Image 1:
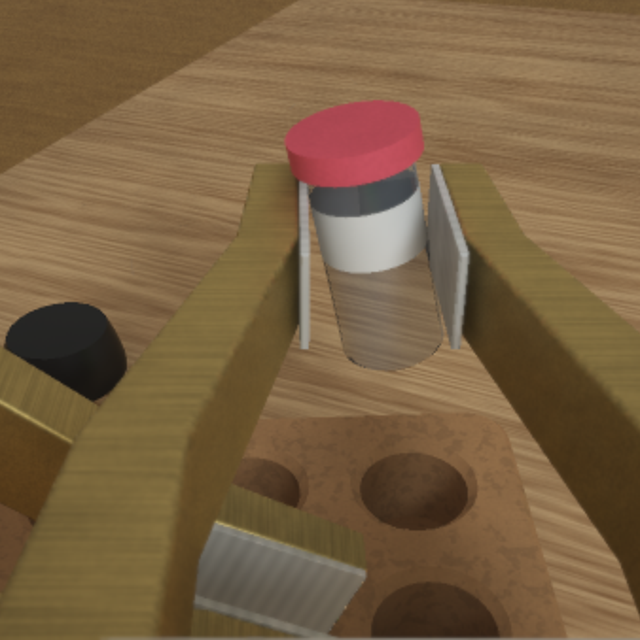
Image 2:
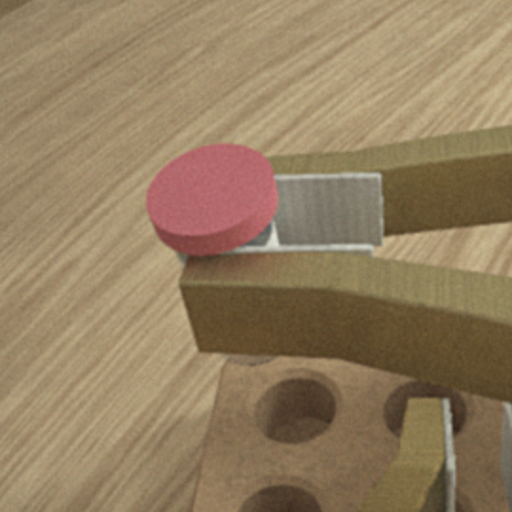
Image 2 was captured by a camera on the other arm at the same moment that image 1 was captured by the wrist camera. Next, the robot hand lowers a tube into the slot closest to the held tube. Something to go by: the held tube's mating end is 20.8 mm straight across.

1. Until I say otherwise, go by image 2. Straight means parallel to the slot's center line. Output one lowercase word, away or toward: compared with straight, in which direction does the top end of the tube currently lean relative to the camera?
toward

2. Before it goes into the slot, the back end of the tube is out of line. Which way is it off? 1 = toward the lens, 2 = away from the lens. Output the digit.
1

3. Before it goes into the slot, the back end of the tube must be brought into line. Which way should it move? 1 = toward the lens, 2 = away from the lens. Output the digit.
2

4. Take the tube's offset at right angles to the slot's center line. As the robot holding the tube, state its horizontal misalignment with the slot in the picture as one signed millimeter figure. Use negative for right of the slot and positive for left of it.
+5.6 mm

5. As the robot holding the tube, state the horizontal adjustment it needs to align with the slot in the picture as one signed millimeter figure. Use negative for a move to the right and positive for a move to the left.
-5.6 mm

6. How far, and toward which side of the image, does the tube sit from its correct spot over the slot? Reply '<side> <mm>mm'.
left 5.6mm

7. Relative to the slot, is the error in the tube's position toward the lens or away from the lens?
Toward the lens

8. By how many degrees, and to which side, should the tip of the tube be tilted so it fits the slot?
3° to the left

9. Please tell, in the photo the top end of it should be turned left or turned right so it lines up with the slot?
right

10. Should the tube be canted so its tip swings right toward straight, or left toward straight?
Left
